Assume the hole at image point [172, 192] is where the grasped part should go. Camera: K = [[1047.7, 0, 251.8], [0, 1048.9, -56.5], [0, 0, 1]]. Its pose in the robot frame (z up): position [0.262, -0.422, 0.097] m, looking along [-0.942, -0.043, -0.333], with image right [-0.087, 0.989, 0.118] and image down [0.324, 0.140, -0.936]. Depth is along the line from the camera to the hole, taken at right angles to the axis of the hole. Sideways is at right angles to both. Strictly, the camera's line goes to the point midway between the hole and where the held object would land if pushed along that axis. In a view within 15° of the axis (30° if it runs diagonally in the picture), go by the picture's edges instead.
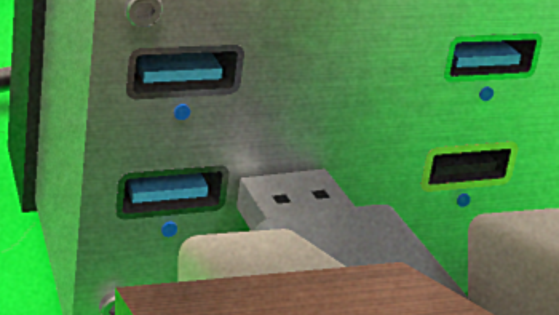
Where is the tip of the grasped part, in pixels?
(281, 187)
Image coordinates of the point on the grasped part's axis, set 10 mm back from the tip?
(313, 232)
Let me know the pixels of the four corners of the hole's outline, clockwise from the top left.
(124, 178), (223, 170), (218, 205), (121, 214)
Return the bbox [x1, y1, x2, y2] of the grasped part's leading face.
[235, 167, 325, 207]
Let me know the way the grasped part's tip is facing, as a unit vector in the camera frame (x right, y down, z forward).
[-0.36, -0.34, 0.87]
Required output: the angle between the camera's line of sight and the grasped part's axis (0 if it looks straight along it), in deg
41
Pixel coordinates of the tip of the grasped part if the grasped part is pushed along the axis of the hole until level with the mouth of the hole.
(280, 185)
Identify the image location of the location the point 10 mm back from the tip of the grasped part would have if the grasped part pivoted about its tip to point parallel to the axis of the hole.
(309, 233)
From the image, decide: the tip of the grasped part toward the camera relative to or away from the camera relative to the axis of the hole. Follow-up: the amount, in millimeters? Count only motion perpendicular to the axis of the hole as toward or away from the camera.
7.5 mm away
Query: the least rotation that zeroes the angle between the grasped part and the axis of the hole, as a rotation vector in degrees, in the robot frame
[0, 1, -2]
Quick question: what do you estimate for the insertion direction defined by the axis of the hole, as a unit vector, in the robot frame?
[-0.91, -0.40, 0.00]
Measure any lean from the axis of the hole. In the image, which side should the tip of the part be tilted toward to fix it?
Right
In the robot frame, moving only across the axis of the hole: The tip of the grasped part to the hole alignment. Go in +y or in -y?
-y
